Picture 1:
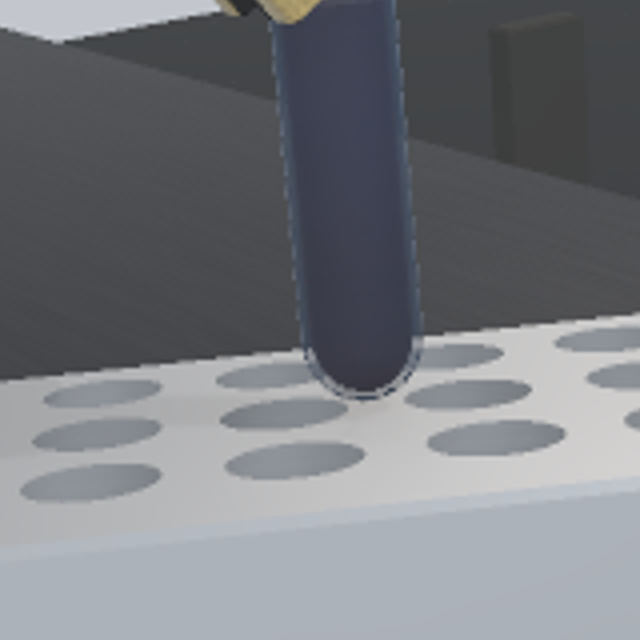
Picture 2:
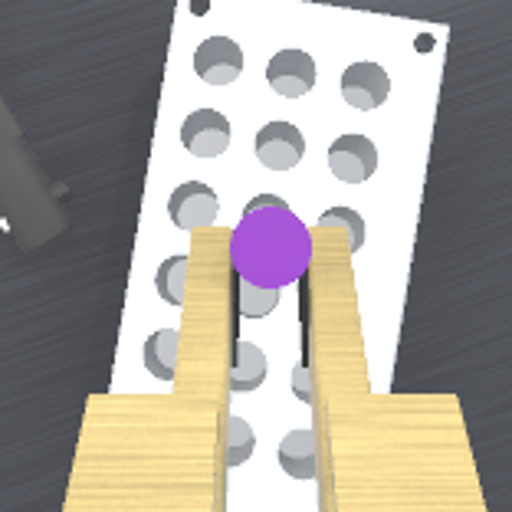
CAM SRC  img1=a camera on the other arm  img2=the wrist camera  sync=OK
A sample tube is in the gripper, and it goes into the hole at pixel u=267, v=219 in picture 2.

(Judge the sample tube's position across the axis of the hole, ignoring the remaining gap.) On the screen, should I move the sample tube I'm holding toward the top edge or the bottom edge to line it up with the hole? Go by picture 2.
top
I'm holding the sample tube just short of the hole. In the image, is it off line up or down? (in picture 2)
down
